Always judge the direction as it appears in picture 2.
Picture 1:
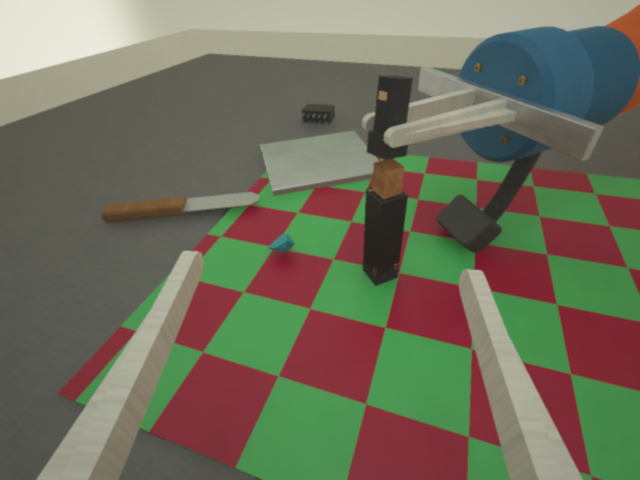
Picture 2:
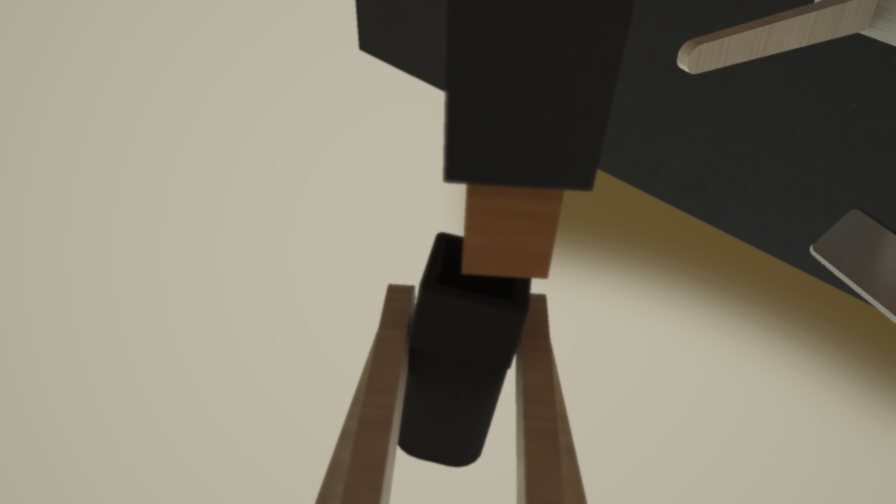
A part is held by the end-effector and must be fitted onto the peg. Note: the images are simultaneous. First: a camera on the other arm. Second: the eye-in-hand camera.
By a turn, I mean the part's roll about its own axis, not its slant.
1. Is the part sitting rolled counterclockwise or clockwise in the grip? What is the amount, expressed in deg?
Clockwise, 5.6 degrees
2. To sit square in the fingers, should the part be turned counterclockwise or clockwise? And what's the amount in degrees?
Counterclockwise, 5.6 degrees
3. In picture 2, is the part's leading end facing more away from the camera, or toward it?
Toward
